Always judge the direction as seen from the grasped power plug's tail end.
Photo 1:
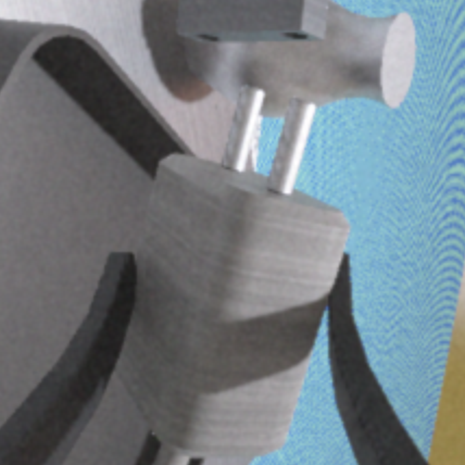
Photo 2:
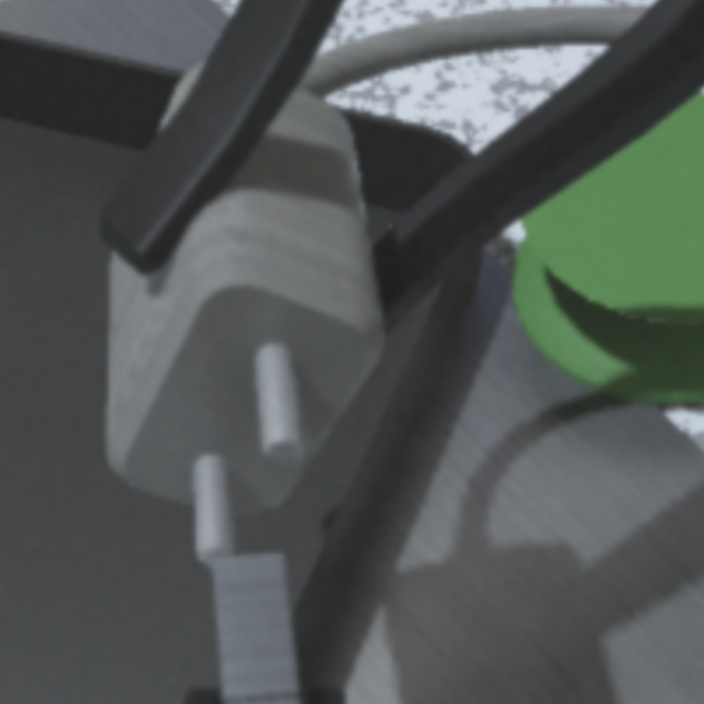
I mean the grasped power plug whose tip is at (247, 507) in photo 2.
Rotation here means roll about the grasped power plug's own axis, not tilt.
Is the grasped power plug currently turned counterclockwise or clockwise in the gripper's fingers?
clockwise

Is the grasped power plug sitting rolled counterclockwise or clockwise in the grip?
clockwise
